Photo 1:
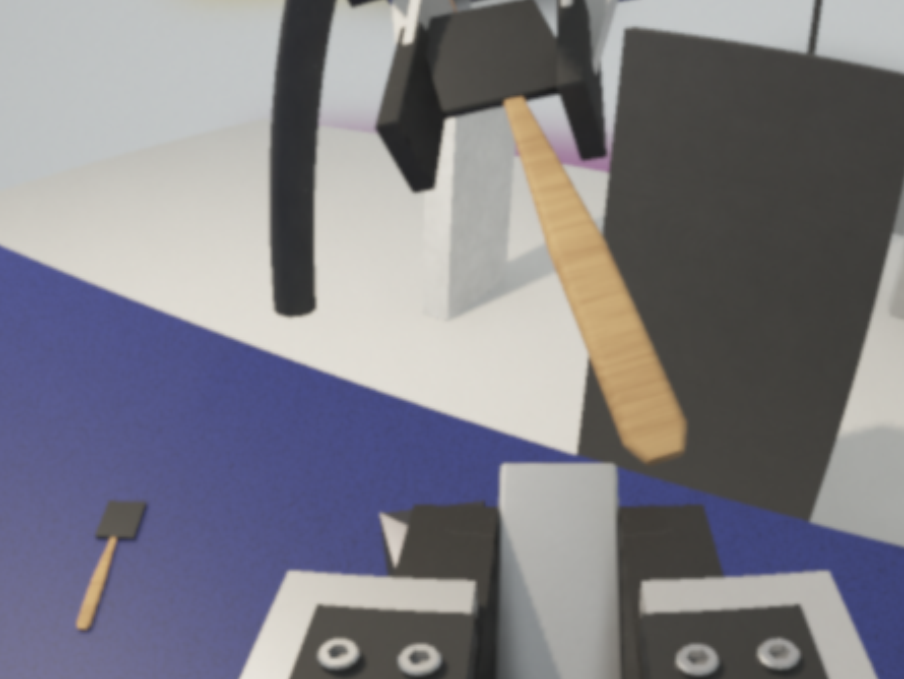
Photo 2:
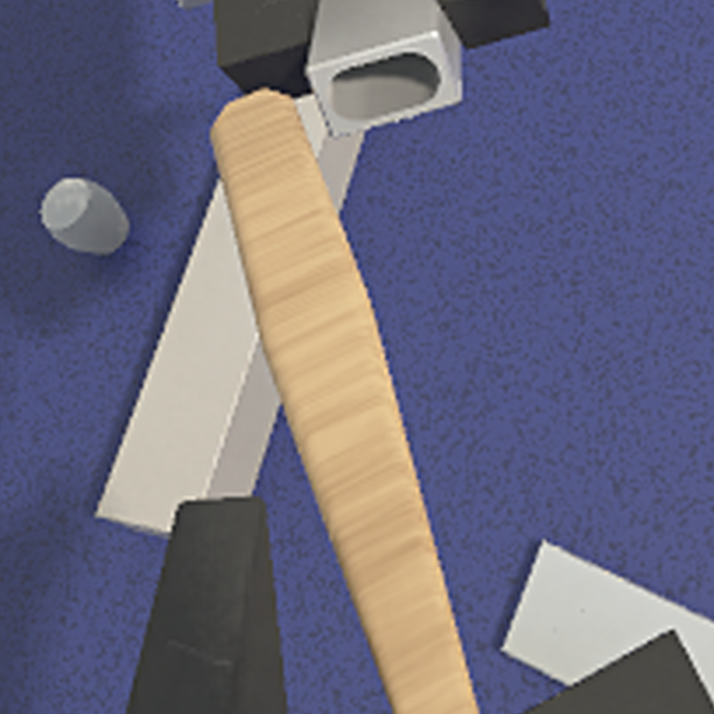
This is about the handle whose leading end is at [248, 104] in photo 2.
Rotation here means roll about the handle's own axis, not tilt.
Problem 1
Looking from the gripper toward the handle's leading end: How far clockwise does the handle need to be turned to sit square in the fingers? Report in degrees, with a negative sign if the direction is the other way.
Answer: 13
